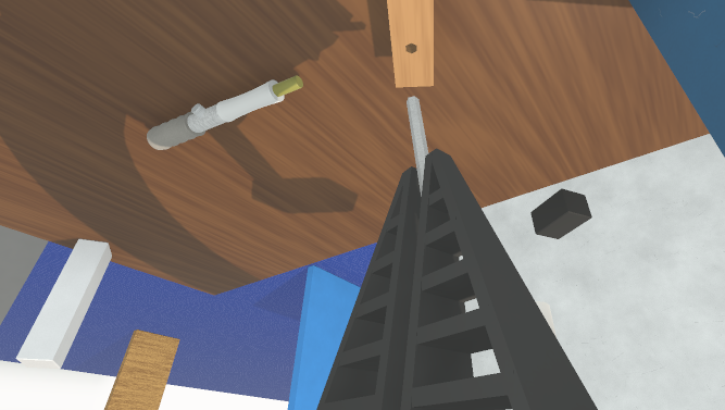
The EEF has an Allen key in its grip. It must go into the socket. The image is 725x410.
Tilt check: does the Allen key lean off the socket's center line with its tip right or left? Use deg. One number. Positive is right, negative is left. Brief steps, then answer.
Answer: Tip at [412, 100]
20 mm back along its center line: [419, 143]
If it were straight, that would be at [413, 143]
The difference has a component of 6.3 px right
At about 3.1 px/mm, that's 6.3 / 3.1 = 2.0 mm
Its tail end leans asin(2.0 / 20) = 6° that way, so its tip points left
Answer: -6

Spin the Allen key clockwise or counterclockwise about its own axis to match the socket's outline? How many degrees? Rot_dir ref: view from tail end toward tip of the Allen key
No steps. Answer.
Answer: Counterclockwise, 21°

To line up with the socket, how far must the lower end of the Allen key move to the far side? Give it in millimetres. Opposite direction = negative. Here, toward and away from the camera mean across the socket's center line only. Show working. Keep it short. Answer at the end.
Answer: Tip at [412, 100], socket at [411, 48]
Gap along the axis ≈ 24.2 mm
Pushed straight in, it lands at [411, 56]
Its miss has a component of 7.9 px to the far side
Scale that way ≈ 2.15 px/mm
Offset = 7.9 / 2.15 = 3.7 mm
Answer: -3.7

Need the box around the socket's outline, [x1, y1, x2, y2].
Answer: [405, 43, 417, 53]

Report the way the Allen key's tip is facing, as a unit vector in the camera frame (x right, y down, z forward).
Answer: [-0.14, -0.79, 0.59]

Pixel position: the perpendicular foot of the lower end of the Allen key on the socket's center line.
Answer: [412, 92]
